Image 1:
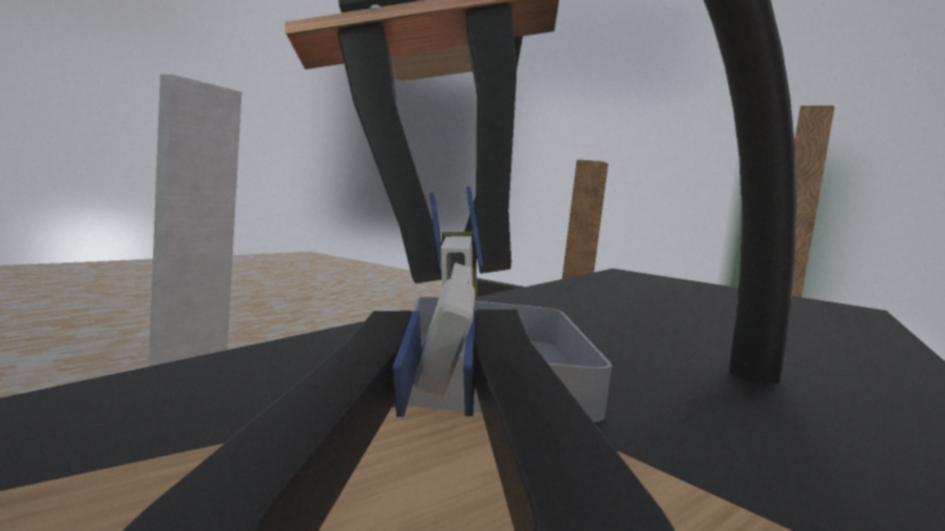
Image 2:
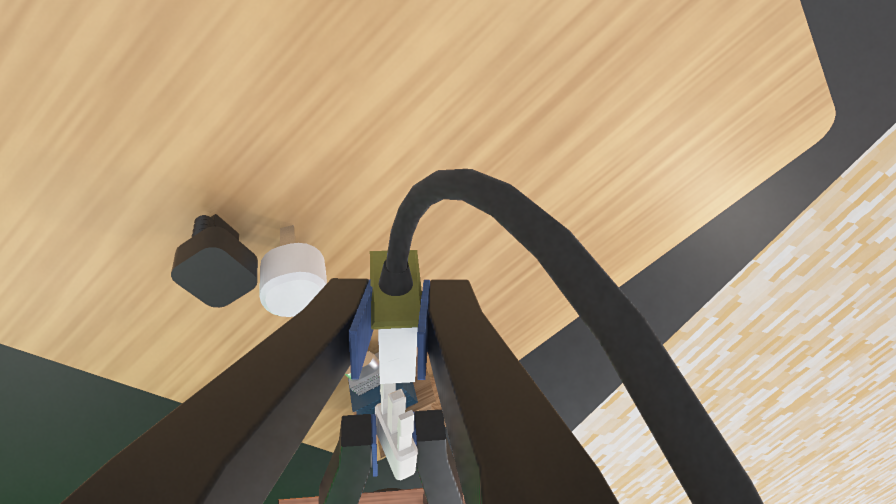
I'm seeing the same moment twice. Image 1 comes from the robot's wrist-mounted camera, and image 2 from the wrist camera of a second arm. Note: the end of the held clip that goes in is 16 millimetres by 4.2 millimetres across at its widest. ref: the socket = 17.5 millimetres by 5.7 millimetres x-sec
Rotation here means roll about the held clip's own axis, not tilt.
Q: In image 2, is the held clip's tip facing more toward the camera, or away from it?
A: Toward
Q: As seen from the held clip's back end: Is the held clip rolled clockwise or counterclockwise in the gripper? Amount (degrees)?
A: Clockwise, 21 degrees
